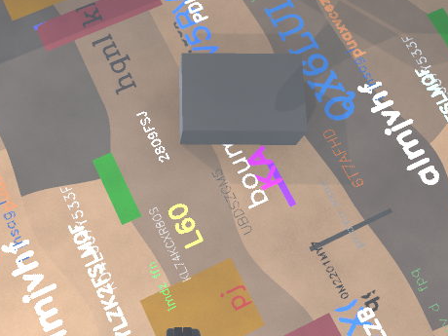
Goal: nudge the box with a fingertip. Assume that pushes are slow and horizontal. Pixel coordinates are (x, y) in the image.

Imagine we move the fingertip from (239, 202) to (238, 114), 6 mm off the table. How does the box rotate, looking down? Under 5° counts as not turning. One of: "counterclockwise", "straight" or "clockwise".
straight
